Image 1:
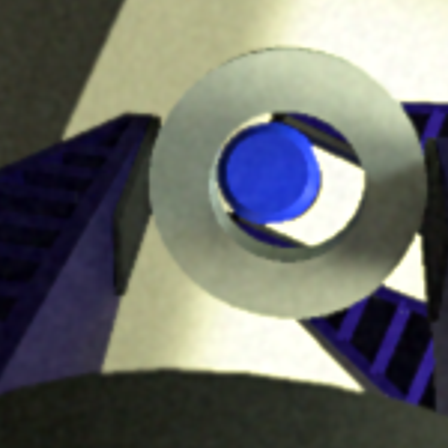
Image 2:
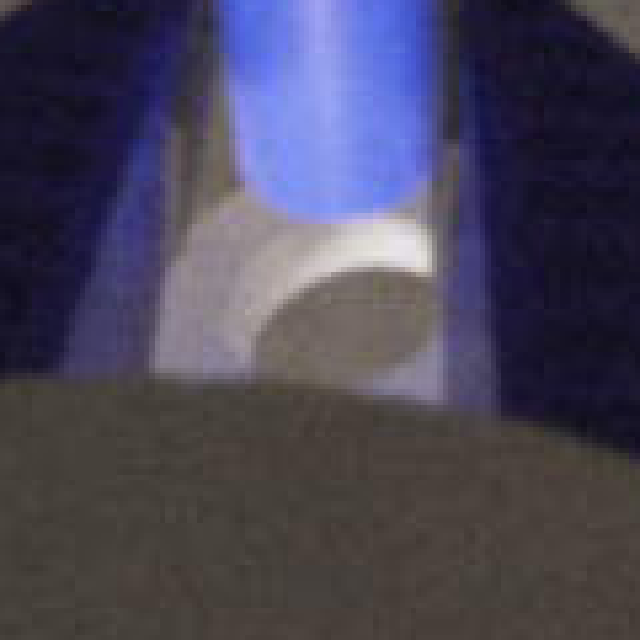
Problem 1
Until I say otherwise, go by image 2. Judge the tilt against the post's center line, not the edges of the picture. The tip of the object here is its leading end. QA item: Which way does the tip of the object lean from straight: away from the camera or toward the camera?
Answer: The tip leans 5° away from the camera.

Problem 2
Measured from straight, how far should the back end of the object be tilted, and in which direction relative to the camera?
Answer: 5°, away from the camera

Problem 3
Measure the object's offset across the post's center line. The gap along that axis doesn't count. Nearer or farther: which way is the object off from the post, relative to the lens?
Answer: Nearer

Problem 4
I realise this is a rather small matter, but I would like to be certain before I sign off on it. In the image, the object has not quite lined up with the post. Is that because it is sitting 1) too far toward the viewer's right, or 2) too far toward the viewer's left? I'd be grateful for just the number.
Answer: 2

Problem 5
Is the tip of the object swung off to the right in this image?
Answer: No.
